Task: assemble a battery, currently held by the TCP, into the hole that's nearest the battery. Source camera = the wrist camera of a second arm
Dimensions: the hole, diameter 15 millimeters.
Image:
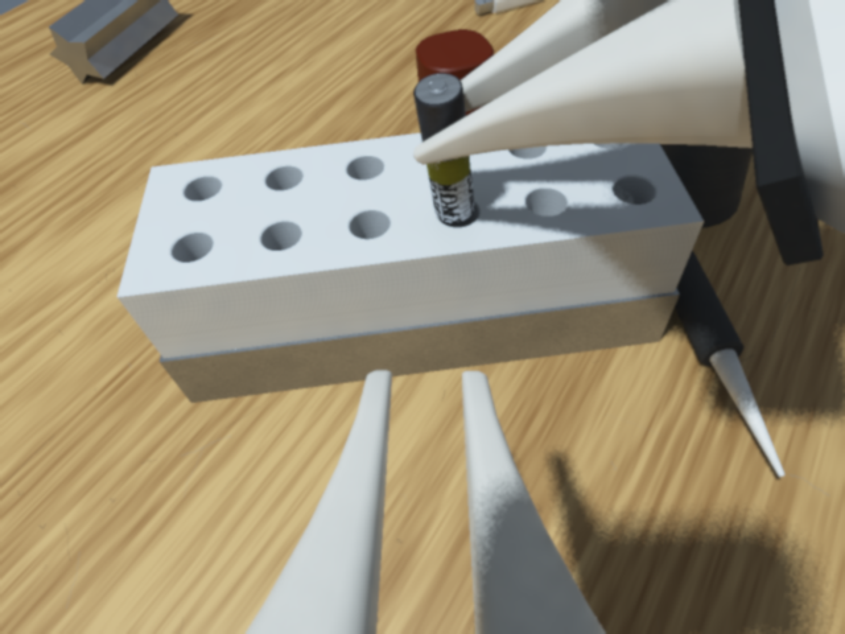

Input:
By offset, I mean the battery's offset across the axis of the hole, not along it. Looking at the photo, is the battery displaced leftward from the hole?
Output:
Yes

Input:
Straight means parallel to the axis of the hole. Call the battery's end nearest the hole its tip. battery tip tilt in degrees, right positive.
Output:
4

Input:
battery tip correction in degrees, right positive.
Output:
-4

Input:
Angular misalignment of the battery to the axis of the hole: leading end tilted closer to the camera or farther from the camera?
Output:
farther

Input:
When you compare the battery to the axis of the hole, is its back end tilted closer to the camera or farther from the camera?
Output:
closer

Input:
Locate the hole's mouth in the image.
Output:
(458,212)

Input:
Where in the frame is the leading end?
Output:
(454,207)

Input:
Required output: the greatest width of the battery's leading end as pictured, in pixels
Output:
40

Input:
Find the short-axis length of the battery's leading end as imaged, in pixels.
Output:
30

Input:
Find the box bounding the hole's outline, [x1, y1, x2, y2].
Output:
[437, 197, 479, 226]

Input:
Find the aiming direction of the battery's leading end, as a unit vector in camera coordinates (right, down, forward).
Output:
[0.14, 0.52, 0.84]

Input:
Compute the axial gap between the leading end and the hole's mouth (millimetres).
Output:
3.0

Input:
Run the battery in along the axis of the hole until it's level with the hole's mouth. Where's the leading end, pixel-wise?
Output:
(454,213)

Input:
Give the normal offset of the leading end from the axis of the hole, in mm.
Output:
1.6
